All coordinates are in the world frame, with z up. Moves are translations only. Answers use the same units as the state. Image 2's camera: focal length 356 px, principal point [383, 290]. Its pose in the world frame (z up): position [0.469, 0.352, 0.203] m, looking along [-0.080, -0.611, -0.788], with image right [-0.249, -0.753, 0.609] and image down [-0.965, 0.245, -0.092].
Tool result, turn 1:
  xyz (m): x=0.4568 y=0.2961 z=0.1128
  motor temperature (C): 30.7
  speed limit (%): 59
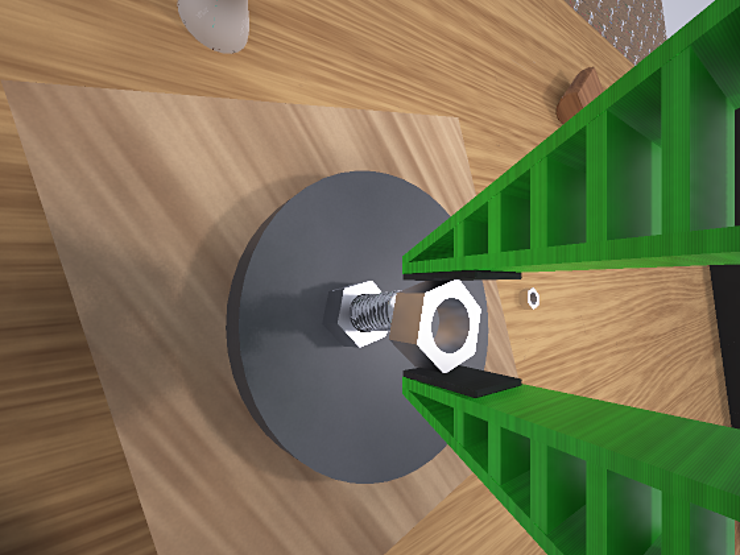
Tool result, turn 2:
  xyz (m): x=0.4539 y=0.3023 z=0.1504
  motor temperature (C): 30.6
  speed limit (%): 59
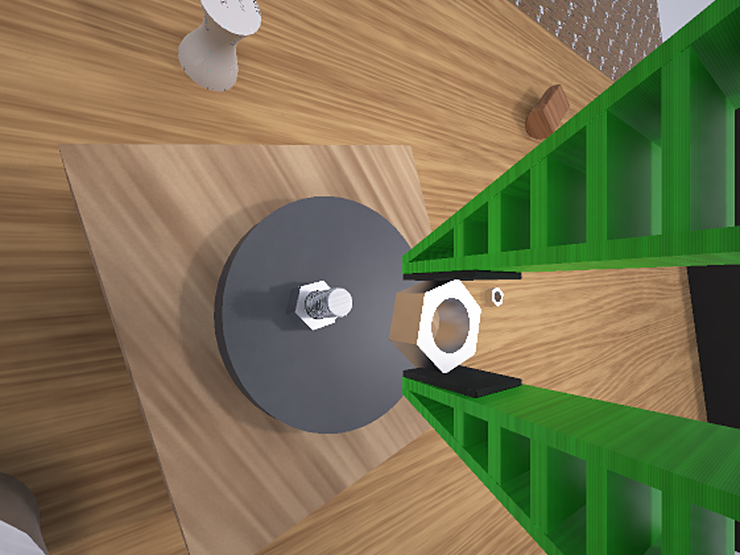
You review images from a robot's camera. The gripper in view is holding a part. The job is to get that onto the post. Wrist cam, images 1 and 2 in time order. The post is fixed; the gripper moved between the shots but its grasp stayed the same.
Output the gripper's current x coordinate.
0.4539 m
